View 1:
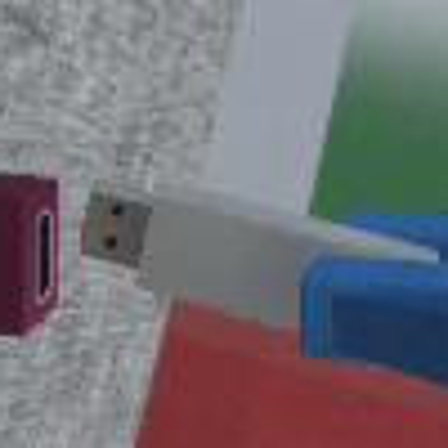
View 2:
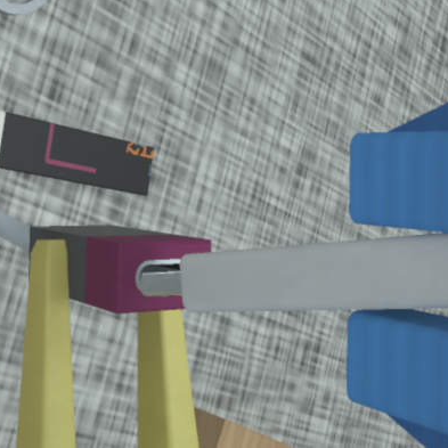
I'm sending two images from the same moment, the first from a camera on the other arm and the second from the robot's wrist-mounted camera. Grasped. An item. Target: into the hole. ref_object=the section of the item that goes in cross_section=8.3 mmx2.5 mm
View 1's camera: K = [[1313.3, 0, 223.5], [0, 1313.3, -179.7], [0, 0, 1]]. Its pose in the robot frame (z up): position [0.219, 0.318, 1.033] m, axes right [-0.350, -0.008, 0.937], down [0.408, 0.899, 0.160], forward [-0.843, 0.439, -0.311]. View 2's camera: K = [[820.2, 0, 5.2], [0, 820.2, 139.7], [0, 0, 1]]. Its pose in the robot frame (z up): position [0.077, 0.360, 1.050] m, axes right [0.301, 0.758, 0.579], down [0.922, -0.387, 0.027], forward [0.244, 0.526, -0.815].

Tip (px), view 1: [86, 215]
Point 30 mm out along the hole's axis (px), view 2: [364, 320]
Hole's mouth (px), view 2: [167, 276]
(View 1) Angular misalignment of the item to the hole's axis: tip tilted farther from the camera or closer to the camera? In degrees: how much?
14 degrees closer
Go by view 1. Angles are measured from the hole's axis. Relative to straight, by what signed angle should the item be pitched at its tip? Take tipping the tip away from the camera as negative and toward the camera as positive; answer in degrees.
-14°
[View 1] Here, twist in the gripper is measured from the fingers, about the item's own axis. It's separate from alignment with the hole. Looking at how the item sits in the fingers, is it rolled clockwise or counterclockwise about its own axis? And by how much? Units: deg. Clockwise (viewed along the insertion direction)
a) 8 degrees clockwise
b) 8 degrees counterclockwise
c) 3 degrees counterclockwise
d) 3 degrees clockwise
d
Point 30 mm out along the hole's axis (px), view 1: [312, 283]
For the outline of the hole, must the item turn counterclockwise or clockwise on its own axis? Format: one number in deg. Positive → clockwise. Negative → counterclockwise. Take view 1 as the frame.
-2
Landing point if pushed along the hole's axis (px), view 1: [43, 211]
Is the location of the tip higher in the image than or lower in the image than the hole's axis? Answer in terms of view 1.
Higher
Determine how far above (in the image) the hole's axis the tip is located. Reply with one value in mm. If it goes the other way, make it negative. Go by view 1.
4.5
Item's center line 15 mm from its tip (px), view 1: [221, 251]
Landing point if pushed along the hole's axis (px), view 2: [136, 278]
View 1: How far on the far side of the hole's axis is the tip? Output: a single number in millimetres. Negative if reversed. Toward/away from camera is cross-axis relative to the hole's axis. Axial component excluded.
-1.7
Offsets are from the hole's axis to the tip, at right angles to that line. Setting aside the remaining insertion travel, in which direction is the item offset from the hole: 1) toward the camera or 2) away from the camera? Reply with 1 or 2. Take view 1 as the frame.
1
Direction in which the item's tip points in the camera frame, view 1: [-0.97, -0.22, 0.11]
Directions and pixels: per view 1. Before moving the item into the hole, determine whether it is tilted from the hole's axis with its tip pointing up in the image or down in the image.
Up
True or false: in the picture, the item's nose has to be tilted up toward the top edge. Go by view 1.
False
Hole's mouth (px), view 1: [43, 255]
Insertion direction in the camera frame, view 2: [-0.44, 0.01, 0.90]
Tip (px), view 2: [161, 285]
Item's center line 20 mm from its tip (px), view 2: [315, 277]
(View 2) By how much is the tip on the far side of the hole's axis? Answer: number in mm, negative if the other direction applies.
-4.7
